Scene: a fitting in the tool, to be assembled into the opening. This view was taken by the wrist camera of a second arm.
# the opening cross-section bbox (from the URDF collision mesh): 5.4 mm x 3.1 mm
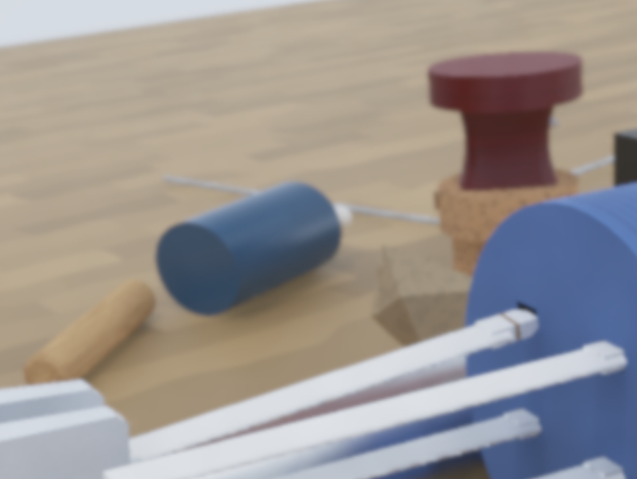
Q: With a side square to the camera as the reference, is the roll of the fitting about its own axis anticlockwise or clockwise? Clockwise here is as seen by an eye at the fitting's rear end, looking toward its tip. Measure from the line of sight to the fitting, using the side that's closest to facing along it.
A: clockwise

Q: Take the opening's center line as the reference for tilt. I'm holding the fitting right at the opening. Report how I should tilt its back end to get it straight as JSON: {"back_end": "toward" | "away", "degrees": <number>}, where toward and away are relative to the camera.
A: {"back_end": "toward", "degrees": 5}

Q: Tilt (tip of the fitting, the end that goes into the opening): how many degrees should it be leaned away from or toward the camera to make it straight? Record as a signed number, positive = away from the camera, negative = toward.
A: 5°

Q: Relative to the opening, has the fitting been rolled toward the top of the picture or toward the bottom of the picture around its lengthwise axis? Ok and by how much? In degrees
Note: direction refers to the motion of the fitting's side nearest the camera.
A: Unclear from this view: probably between 7° up and 23° down. A closer look or another angle would help.

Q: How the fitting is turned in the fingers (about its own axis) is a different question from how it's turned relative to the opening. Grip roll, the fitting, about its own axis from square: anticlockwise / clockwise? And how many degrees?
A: Can't tell exactly from this view: probably between 26° clockwise and 4° anticlockwise. A closer look or another angle would help.

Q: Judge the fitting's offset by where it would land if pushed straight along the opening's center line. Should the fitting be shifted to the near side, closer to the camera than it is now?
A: No

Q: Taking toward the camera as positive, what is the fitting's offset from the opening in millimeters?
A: 2.8 mm

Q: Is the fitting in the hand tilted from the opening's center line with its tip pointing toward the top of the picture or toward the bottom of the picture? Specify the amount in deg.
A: 5° up

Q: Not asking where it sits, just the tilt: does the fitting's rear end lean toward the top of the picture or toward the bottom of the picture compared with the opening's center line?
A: down

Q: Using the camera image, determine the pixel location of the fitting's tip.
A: [532, 319]

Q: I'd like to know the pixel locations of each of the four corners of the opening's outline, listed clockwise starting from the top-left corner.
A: [517, 300], [536, 309], [536, 329], [517, 320]

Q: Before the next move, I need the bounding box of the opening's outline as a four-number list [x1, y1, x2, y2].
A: [517, 300, 536, 329]

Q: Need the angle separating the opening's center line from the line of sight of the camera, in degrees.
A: 60

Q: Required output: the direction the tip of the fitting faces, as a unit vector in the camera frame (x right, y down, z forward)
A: [0.91, -0.31, 0.27]

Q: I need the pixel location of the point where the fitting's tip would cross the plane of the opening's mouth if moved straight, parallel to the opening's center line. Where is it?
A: [537, 318]
